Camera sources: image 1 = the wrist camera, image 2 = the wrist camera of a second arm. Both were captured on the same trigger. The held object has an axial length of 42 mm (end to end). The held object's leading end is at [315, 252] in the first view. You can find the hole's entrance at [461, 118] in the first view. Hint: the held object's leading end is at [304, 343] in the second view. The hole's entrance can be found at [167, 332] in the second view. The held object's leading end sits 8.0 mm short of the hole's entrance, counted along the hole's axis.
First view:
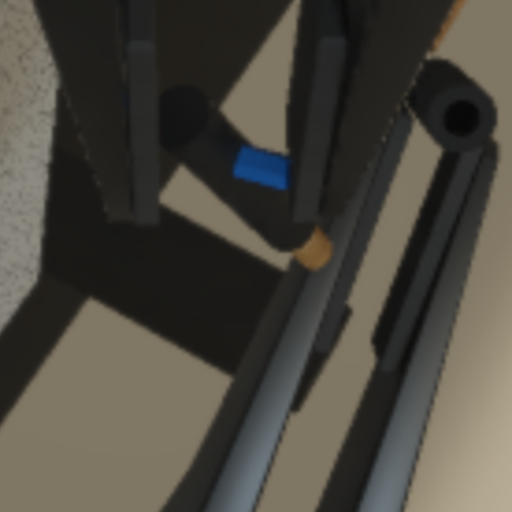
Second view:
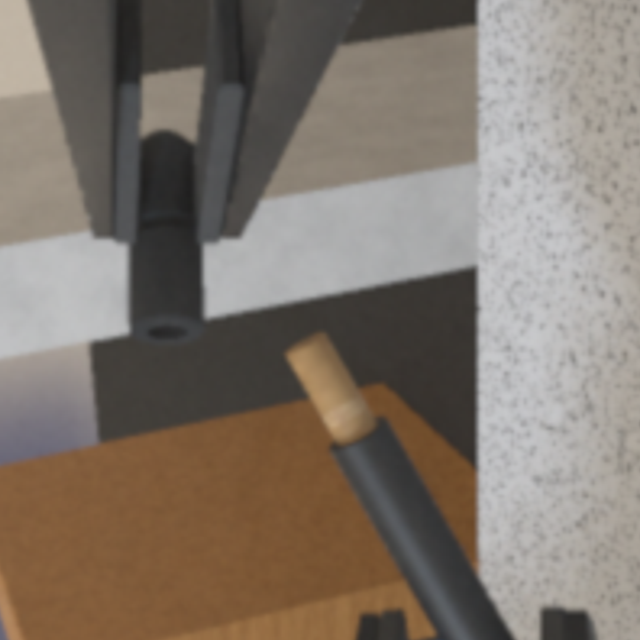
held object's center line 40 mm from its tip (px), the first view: [186, 123]
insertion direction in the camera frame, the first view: [0.04, -0.21, 0.98]
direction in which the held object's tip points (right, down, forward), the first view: [0.40, 0.34, 0.85]
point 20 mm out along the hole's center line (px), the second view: [170, 516]
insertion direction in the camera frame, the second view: [0.00, -0.89, 0.45]
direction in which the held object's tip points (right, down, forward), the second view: [-0.50, -0.86, 0.02]
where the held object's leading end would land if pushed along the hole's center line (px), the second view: [299, 264]
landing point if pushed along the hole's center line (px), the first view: [311, 235]
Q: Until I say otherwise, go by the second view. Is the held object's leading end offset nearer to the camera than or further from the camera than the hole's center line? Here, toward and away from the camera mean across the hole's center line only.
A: nearer
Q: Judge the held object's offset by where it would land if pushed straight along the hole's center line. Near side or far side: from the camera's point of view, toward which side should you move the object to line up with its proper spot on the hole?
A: Far side
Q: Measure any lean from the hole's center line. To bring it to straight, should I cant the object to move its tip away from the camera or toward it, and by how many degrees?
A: Tip away from the camera, 28.3°
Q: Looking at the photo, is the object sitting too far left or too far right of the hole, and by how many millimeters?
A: Too far right, 13.8 mm
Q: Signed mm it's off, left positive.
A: -13.8 mm
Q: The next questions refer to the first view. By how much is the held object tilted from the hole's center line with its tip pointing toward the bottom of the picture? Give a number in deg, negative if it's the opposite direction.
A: 30.7
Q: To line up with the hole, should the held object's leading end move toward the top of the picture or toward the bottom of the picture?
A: up
